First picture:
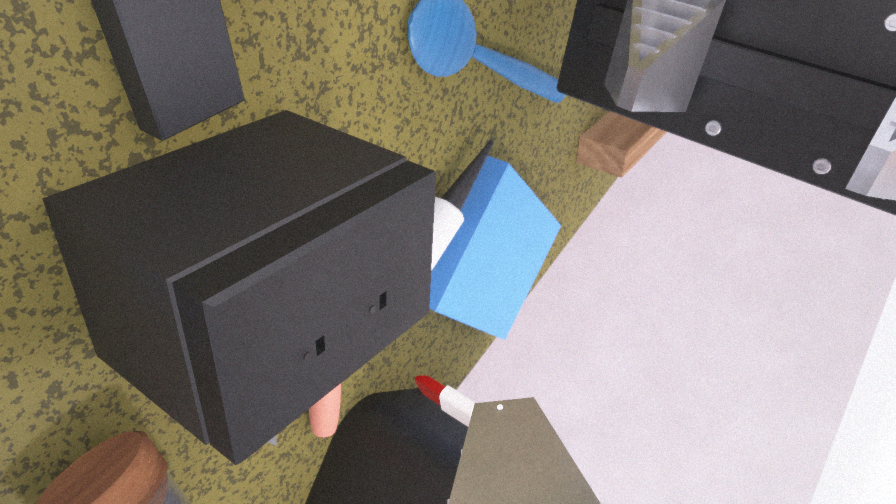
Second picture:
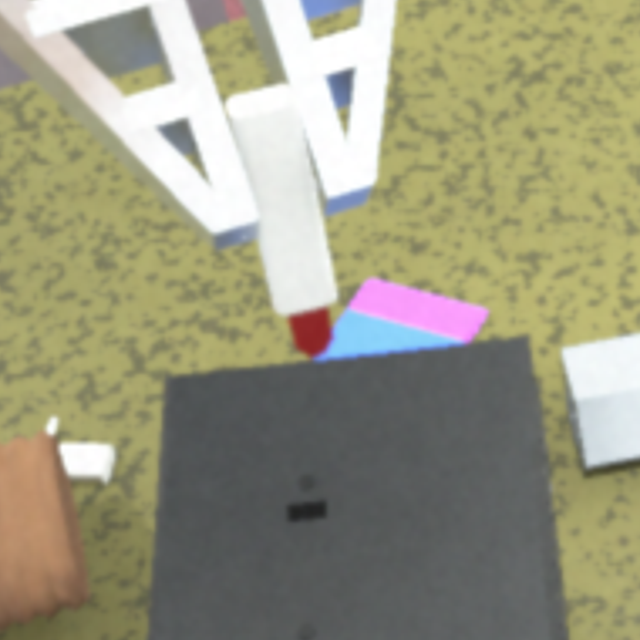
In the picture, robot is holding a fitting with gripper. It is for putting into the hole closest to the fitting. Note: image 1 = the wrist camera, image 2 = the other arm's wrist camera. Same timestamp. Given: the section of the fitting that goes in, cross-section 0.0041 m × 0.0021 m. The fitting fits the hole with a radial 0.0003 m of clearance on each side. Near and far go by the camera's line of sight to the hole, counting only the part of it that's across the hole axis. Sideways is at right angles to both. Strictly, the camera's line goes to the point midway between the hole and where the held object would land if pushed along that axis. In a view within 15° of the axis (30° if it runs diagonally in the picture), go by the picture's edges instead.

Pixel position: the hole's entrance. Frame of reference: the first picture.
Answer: (320, 345)

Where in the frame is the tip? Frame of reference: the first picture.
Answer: (416, 379)

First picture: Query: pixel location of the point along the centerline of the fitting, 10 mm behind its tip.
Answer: (455, 404)

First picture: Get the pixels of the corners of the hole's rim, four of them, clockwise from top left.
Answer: (315, 341), (324, 334), (325, 350), (316, 356)

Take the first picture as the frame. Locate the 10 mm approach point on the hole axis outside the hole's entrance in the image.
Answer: (353, 366)

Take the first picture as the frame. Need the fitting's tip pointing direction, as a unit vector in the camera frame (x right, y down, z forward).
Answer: [-0.77, -0.38, 0.51]

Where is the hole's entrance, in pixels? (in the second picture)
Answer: (306, 511)

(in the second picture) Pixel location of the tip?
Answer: (316, 353)

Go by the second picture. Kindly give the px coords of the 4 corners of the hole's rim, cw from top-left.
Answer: (286, 504), (327, 500), (327, 518), (285, 522)

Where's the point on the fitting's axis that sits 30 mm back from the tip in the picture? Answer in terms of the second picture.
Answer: (264, 115)

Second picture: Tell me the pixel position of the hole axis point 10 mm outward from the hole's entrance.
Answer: (290, 453)

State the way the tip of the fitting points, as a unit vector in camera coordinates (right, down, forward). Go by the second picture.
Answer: [0.03, 0.69, 0.72]

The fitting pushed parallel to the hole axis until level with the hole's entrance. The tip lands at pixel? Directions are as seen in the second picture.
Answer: (356, 514)

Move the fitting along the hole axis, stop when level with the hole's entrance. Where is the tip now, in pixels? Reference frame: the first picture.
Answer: (323, 323)

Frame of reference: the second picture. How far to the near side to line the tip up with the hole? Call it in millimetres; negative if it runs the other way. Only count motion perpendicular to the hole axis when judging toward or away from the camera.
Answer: -2.3

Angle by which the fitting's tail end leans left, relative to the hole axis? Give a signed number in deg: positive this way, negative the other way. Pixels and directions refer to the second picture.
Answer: -1

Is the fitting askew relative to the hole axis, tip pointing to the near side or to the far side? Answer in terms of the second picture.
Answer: near side

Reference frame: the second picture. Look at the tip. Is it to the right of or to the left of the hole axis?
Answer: right

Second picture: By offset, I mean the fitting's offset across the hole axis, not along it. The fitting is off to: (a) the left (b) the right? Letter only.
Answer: b

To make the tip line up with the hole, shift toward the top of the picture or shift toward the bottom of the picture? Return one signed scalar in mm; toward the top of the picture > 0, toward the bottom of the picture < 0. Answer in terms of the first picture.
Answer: -4.4

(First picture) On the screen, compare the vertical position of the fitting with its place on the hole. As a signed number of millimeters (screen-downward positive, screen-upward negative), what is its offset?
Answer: -4.4 mm

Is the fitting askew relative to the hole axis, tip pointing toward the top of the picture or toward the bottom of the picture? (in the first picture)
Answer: up

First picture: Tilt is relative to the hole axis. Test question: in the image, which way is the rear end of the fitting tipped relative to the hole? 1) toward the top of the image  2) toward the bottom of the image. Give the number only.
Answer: 2
